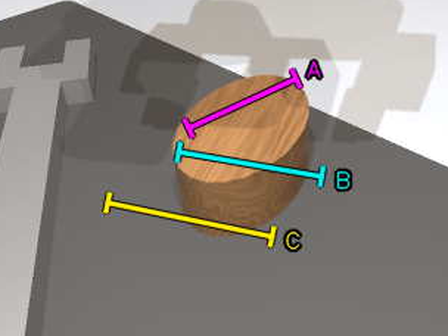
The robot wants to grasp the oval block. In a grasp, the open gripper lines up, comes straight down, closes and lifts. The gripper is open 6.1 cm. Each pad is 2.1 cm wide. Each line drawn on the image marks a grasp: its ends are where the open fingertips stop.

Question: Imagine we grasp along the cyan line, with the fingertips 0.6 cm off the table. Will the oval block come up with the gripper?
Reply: Yes.
